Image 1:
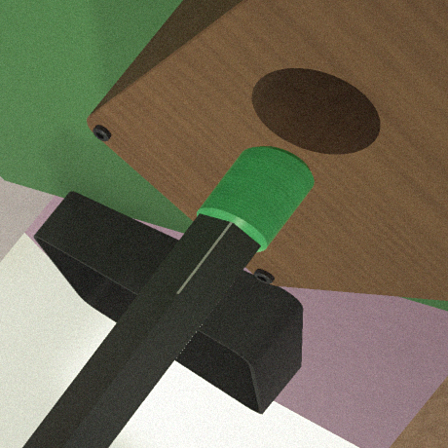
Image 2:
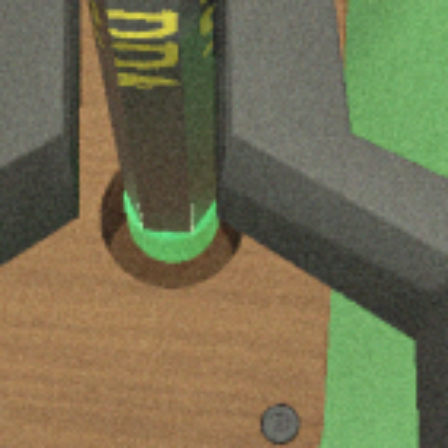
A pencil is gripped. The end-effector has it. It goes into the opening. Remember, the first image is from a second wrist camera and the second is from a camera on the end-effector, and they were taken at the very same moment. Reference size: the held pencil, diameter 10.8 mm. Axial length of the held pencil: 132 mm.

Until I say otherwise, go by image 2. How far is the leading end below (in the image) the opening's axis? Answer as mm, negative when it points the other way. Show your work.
Leading end at (173, 220), opening at (172, 216)
Gap along the axis ≈ 11.3 mm
Pushed straight in, it lands at (172, 241)
Its miss has a component of 25.1 px down in the image
Scale that way ≈ 7.62 px/mm
Offset = 25.1 / 7.62 = 3.3 mm
So: 3.3

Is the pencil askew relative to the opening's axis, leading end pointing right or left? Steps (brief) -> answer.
Leading end at (173, 220)
50 mm back along its center line: (161, 90)
If it were straight, that would be at (181, 92)
The difference has a component of 20.1 px left
At about 10.77 px/mm, that's 20.1 / 10.77 = 1.9 mm
Its rear end leans asin(1.9 / 50) = 2° that way, so its leading end points right
So: right

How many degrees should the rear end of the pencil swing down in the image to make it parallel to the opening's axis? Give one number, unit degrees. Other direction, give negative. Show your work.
Leading end at (173, 220)
50 mm back along its center line: (161, 90)
If it were straight, that would be at (181, 92)
The difference has a component of 1.6 px up in the image
At about 10.2 px/mm, that's 1.6 / 10.2 = 0.2 mm
Its rear end leans asin(0.2 / 50) = 0° that way
So: 0

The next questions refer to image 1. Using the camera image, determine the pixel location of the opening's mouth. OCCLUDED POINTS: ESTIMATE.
(310, 113)

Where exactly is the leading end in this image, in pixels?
(279, 165)

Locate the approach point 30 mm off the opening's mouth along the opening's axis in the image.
(189, 262)

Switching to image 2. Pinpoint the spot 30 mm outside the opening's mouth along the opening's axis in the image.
(176, 151)

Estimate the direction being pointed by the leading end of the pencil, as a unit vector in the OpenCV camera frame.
[-0.05, 0.32, 0.94]

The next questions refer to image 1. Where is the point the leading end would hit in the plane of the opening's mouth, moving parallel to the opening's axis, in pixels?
(327, 106)

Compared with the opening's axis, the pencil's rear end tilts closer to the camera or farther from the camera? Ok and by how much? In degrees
farther, 1°
